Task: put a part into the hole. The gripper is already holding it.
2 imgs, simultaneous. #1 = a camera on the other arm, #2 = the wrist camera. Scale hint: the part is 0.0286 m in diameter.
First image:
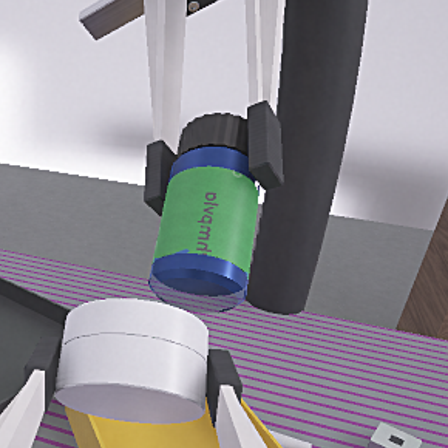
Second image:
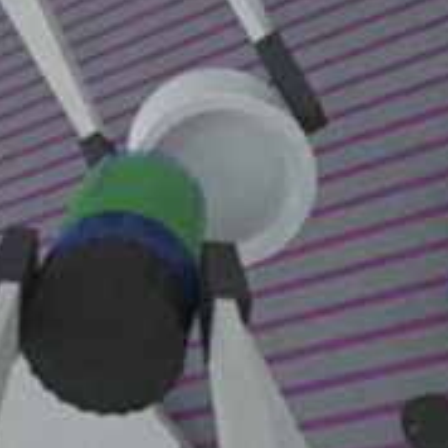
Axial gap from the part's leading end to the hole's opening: 9 mm
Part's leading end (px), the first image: [195, 296]
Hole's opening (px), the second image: [220, 185]
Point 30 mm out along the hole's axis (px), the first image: [144, 243]
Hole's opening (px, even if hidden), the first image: [136, 328]

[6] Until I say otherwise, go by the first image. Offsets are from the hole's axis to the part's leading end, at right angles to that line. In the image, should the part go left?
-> Yes

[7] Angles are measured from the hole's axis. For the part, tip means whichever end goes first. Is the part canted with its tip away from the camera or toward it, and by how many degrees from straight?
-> Tip away from the camera, 3°

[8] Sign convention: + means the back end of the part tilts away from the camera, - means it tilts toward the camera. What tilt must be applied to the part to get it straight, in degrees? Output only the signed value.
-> +3
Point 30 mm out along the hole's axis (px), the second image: [233, 241]
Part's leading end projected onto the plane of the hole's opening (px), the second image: [142, 191]
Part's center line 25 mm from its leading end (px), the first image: [207, 223]

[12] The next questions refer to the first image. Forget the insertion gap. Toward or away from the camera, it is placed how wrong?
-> Too much toward the camera

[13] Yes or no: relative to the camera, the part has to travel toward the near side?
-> No
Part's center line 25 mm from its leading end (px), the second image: [127, 256]
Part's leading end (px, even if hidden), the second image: [142, 206]
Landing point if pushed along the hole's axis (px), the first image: [193, 324]

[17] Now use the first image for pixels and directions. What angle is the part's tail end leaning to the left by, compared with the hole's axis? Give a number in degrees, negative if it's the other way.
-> -6

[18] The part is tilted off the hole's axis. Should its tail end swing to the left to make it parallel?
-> Yes
